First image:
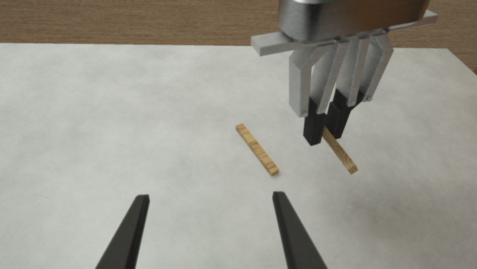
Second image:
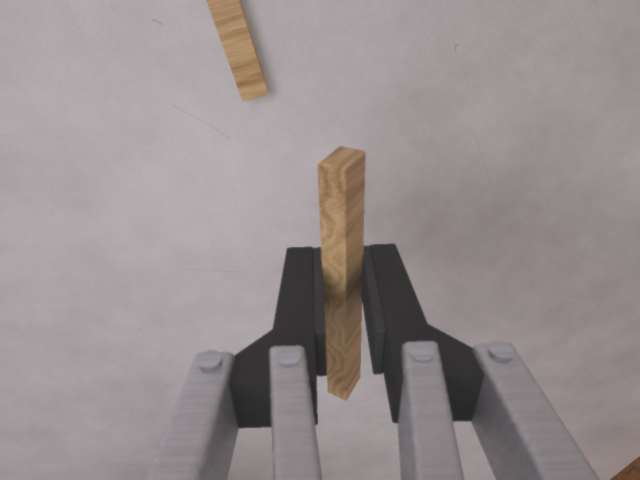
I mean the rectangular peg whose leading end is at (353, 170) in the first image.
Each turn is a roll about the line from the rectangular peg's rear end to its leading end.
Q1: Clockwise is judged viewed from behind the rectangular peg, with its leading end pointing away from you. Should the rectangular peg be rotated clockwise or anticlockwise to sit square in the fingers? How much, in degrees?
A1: Anticlockwise, 31°

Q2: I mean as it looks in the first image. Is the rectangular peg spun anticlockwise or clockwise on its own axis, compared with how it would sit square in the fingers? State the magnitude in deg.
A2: Anticlockwise, 31°
